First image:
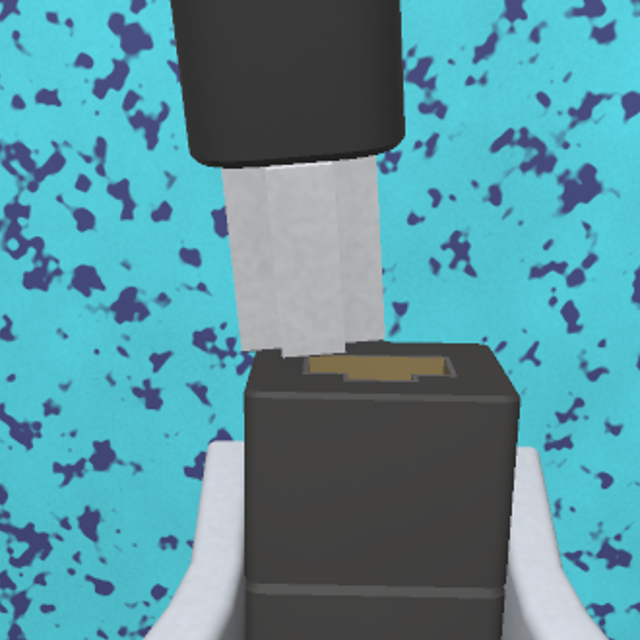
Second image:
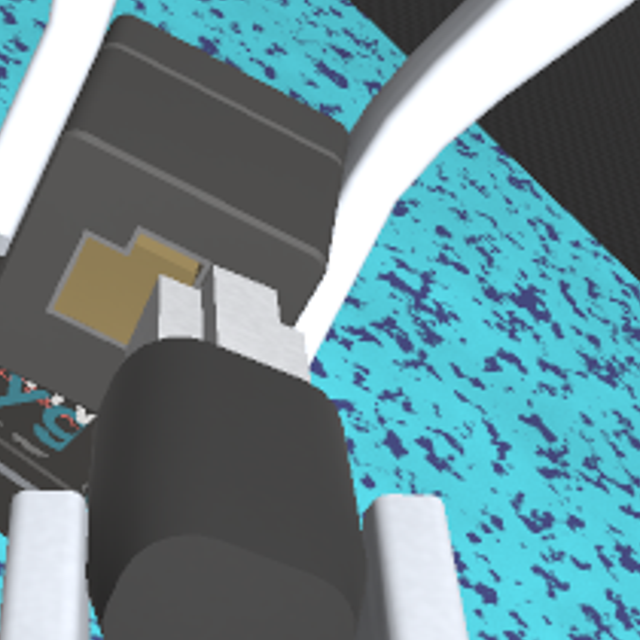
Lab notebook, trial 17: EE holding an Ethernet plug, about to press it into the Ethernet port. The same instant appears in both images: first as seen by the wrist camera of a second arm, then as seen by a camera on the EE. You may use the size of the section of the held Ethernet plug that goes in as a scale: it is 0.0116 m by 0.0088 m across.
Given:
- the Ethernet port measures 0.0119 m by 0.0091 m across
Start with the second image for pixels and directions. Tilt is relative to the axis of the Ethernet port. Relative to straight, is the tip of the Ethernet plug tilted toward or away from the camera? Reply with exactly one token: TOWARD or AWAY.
AWAY
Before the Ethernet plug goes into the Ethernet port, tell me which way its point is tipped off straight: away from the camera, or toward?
Away
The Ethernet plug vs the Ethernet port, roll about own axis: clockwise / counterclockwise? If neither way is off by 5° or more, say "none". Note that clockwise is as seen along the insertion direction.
none
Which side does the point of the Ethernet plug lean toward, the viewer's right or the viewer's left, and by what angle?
The viewer's left, 7°
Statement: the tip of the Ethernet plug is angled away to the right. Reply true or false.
false
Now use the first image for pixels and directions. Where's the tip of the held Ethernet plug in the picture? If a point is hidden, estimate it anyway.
(312, 334)
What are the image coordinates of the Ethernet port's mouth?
(378, 365)
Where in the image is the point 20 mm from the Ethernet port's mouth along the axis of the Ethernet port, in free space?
(387, 116)
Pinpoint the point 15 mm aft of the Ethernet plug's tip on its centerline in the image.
(297, 148)
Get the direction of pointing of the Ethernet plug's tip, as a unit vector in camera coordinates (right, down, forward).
[0.08, 0.87, 0.49]
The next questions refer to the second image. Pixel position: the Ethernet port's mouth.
(141, 308)
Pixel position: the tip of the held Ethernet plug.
(213, 340)
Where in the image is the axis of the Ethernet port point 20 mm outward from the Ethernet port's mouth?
(95, 452)
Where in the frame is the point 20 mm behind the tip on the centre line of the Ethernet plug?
(220, 467)
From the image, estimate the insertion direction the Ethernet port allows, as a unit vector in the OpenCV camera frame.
[0.15, -0.63, 0.76]
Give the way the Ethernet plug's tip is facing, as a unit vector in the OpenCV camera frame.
[0.00, -0.56, 0.83]
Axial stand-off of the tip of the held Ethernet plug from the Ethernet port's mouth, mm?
3 mm
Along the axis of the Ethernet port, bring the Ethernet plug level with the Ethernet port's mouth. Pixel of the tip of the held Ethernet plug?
(218, 321)
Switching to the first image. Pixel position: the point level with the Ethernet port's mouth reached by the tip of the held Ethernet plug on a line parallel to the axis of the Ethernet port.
(312, 368)
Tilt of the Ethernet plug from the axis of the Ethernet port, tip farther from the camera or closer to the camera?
Farther
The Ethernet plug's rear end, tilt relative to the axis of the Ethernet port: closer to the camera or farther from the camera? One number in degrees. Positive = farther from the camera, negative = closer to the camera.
-9
